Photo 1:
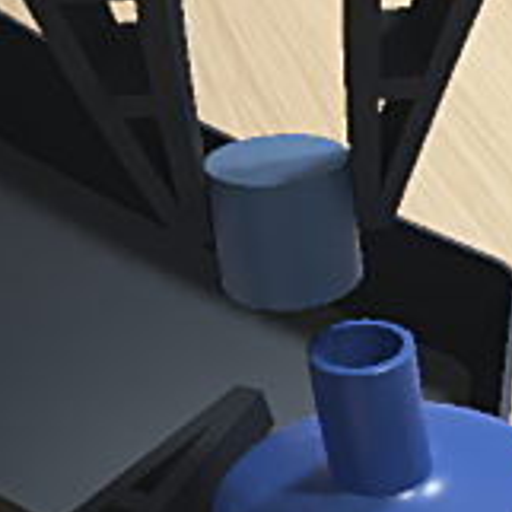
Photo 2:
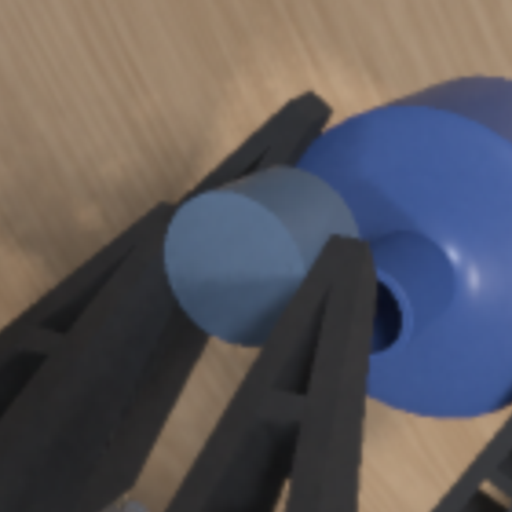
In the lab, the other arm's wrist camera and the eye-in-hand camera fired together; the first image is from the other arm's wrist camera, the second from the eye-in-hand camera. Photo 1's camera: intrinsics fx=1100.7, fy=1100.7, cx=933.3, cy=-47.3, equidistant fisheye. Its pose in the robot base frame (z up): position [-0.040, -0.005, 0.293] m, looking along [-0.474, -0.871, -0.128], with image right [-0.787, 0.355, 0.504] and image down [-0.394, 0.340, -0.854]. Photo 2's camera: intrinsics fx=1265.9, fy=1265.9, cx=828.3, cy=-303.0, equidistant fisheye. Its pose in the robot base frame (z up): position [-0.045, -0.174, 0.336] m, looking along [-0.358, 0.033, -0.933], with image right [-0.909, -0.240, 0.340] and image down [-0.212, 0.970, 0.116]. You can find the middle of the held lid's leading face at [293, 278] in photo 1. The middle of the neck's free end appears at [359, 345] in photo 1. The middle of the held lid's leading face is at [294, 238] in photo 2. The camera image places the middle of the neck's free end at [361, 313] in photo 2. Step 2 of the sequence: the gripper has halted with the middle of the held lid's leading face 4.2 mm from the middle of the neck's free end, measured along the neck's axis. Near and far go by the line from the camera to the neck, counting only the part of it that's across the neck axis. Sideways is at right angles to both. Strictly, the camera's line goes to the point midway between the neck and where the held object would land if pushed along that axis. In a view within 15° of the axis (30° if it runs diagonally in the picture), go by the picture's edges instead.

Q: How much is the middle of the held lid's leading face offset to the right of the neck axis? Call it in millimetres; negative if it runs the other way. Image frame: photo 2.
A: -6
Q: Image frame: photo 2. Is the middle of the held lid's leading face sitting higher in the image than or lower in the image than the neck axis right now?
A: Higher
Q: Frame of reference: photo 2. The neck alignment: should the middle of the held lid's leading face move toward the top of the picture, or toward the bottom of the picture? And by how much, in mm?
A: Down, 9 mm
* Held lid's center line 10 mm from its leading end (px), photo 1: [280, 190]
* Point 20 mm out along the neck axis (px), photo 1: [335, 160]
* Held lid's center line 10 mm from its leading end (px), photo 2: [250, 261]
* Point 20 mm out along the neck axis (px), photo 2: [282, 373]
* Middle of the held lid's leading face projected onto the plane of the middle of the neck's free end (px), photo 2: [310, 229]
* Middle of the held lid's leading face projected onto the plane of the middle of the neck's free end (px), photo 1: [298, 313]
